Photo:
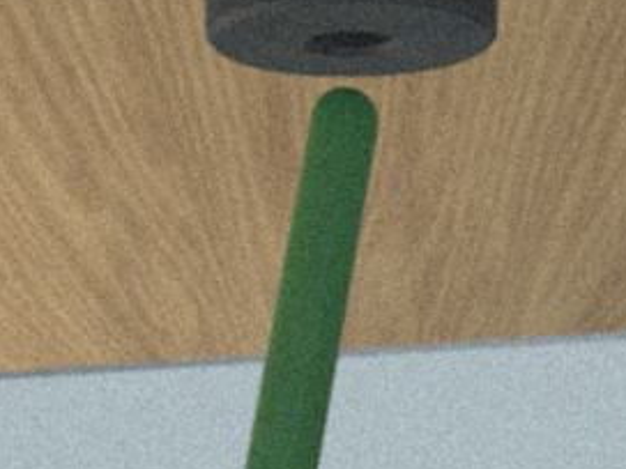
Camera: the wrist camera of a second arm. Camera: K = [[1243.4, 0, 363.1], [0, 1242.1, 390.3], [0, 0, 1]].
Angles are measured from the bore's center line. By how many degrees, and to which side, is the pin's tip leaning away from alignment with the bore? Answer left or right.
10.4 degrees, right

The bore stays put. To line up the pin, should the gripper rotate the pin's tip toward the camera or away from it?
Rotate the tip 10.2° toward the camera.

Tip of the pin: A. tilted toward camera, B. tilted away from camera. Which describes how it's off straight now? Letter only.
B
